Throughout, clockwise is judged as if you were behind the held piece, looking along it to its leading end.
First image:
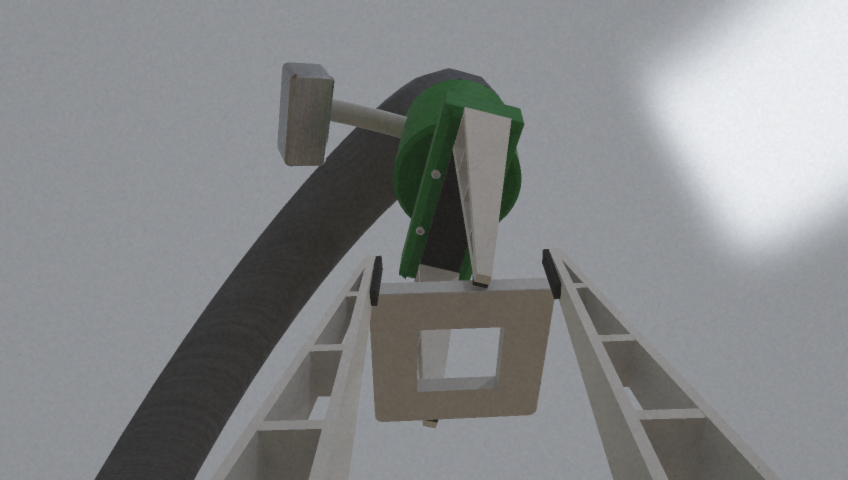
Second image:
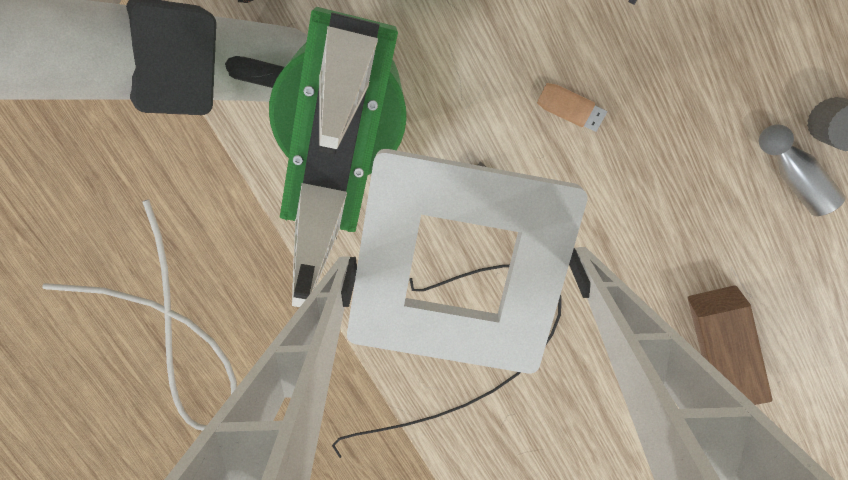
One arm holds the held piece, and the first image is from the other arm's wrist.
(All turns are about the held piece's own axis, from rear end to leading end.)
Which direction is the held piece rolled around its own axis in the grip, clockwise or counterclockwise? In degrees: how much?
13° clockwise
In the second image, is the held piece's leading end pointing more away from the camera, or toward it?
Away
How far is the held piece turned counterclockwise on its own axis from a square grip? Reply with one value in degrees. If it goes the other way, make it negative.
-13
